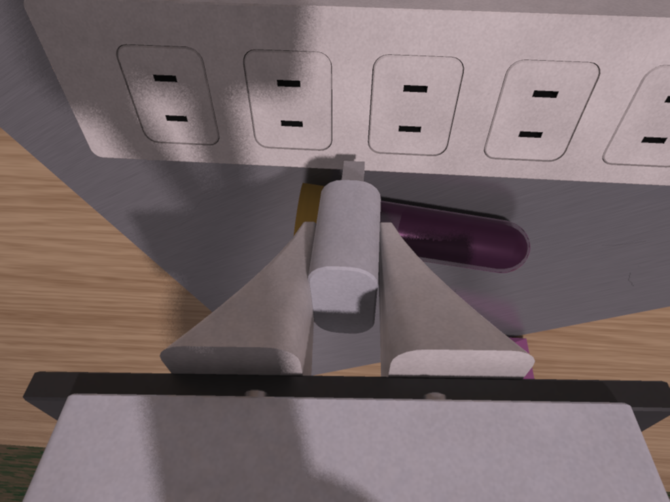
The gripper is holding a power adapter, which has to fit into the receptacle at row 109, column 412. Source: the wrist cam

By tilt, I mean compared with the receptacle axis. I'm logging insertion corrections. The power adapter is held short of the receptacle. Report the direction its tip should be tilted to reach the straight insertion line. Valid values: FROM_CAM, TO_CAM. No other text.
FROM_CAM

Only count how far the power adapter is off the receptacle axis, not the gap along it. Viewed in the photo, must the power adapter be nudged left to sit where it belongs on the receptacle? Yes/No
No

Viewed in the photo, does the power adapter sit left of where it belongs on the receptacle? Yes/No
Yes

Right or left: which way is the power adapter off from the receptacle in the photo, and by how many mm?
Left, 17.6 mm

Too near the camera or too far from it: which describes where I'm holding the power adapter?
Too far from it.
